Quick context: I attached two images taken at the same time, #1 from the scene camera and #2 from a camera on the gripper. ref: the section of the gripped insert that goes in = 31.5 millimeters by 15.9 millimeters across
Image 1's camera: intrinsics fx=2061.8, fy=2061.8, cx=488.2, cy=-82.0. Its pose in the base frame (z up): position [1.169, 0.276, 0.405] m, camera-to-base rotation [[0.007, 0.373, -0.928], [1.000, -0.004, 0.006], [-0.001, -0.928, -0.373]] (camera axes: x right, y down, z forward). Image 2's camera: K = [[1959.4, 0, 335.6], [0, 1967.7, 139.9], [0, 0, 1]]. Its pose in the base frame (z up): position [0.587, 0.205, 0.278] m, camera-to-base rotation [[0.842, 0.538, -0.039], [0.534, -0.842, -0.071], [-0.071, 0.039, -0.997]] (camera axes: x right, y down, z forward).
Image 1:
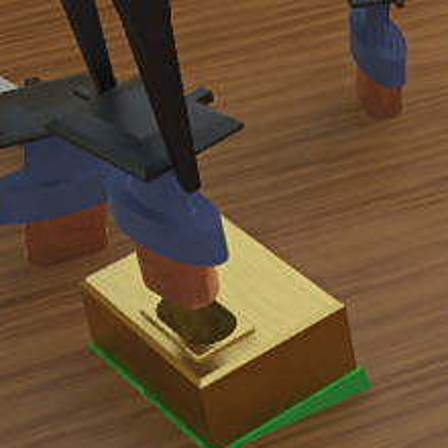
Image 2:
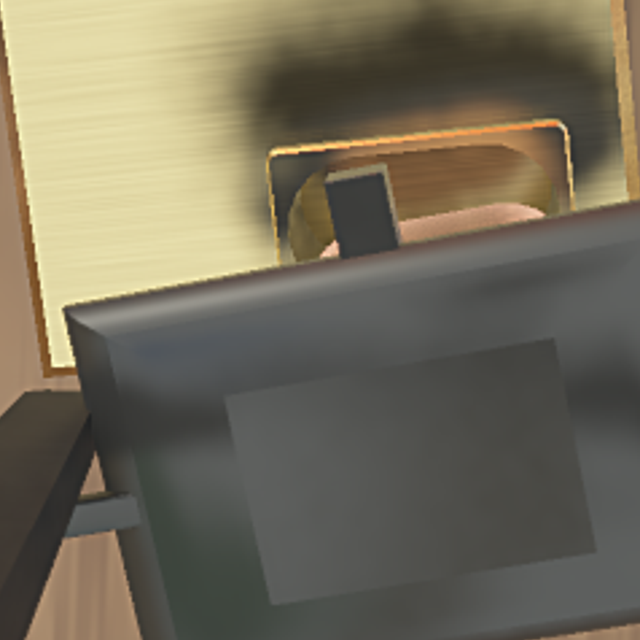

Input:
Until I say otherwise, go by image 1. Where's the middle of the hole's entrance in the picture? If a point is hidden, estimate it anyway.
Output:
(196, 316)

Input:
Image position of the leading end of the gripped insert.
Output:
(182, 286)

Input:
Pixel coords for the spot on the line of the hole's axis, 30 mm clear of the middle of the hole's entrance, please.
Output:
(179, 241)

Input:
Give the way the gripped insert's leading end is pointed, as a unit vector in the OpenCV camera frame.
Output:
[0.14, 0.90, 0.42]

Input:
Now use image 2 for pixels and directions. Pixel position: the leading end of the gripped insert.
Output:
(442, 278)

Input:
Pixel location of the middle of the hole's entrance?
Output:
(424, 223)

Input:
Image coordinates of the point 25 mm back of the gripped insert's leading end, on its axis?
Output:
(432, 338)

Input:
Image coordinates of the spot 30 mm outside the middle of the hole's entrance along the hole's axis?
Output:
(420, 284)

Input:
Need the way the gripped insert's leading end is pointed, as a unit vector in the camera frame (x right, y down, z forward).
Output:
[0.09, -0.18, 0.98]

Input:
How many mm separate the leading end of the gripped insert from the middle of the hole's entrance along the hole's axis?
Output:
15.1 mm

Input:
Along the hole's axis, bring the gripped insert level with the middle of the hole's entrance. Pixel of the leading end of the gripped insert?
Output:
(442, 248)

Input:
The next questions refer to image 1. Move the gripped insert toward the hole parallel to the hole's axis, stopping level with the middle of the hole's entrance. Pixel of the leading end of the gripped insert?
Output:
(190, 323)

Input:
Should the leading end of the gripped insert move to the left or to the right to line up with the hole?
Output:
Right

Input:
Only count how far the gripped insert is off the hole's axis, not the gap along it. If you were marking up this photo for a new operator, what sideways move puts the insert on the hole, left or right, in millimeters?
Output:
Right, 2.3 mm

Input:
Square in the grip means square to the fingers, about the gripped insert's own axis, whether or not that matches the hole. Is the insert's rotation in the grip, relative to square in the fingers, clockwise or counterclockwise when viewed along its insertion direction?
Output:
Counterclockwise

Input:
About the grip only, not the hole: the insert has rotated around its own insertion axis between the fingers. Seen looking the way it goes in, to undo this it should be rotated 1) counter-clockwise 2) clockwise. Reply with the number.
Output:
2

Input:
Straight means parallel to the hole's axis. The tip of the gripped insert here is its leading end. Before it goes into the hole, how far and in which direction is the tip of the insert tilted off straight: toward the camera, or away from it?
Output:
2.1° toward the camera

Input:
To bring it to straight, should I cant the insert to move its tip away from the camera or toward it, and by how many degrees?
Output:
Tip away from the camera, 2.1°

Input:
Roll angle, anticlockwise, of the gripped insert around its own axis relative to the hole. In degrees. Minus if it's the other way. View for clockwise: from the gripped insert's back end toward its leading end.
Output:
+5.4

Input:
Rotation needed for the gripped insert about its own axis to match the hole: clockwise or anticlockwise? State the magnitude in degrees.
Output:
Clockwise, 5.4°

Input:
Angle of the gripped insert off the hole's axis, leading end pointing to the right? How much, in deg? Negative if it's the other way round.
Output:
+0.8

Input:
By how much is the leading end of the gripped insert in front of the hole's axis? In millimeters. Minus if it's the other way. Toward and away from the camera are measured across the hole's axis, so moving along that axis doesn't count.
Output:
+3.2

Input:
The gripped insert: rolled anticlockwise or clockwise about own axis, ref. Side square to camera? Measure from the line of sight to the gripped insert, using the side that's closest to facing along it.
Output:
Anticlockwise

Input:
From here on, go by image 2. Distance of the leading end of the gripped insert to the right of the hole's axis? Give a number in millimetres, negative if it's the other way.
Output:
+2.3

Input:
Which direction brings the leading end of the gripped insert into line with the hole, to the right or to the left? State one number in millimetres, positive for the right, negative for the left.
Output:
-2.3
